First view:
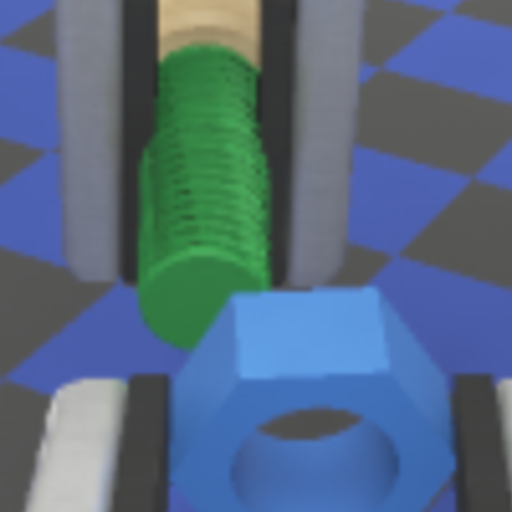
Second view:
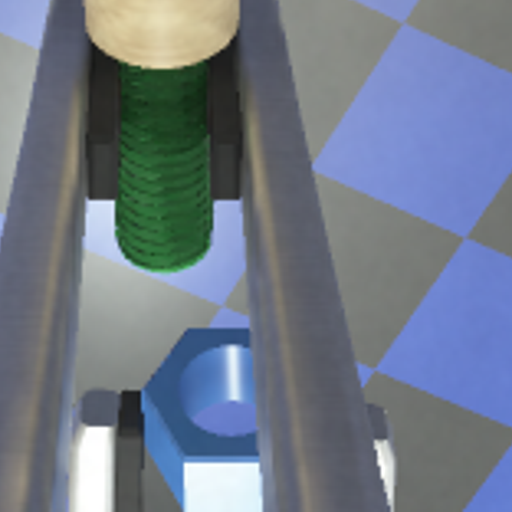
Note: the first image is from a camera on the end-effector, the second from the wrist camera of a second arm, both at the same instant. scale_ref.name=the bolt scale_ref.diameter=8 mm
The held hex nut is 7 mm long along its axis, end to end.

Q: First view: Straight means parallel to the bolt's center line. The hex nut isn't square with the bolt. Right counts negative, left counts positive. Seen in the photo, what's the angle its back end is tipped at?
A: -2°
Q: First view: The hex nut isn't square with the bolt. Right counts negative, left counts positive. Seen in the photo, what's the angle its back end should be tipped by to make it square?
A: 2°
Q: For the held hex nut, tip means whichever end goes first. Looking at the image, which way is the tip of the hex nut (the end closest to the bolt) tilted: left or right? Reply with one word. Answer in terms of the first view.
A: left
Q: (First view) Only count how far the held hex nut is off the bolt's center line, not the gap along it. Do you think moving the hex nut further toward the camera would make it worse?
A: Yes
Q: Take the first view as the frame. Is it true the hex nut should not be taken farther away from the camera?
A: No
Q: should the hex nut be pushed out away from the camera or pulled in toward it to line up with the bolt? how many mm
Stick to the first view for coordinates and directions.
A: pushed out away from the camera, 4.6 mm
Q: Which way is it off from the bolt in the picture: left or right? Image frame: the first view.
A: Right
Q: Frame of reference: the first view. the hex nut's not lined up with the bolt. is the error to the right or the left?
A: to the right
